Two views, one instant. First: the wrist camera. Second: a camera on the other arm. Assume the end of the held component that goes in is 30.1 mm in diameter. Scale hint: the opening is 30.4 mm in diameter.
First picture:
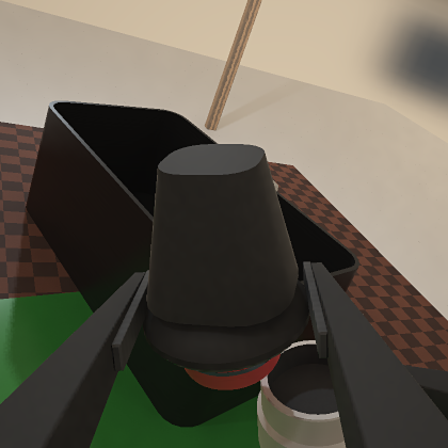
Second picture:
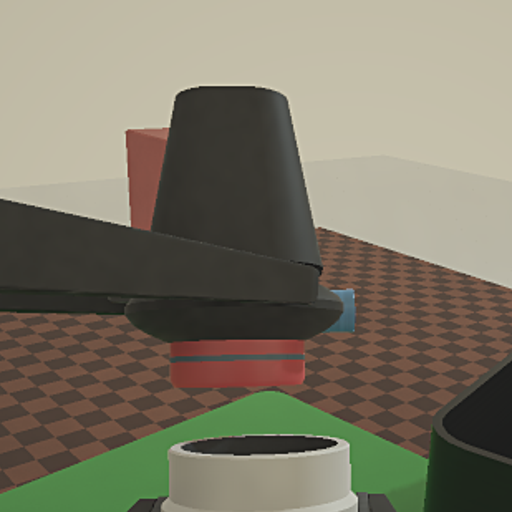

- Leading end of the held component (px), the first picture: (232, 354)
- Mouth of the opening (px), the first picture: (315, 376)
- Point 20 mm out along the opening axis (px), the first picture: (315, 322)
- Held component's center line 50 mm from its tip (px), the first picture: (217, 205)
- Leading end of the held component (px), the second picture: (238, 385)
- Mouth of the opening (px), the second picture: (260, 444)
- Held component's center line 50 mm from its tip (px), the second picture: (234, 166)
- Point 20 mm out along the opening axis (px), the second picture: (258, 341)
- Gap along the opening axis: 10.3 mm
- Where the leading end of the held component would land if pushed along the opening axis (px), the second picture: (239, 431)
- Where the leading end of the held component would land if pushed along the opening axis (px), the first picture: (234, 381)

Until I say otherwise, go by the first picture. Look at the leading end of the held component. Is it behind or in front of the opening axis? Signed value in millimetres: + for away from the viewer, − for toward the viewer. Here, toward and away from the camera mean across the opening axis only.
-1.0

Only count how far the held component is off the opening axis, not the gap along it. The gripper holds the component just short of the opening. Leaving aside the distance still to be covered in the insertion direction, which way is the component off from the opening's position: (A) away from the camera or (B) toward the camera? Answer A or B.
B

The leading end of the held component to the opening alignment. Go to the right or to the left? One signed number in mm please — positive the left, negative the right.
-25.5

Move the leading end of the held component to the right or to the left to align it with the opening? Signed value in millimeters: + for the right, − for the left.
+25.5

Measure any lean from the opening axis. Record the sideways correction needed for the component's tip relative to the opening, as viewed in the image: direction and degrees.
Left, 2°

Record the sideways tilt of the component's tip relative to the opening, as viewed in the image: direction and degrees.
Right, 2°

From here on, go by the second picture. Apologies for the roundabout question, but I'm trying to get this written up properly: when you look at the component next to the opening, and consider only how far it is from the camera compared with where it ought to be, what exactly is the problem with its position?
It's too far from the camera

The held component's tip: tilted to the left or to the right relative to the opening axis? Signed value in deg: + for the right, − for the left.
0

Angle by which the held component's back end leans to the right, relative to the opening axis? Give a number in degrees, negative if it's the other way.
0
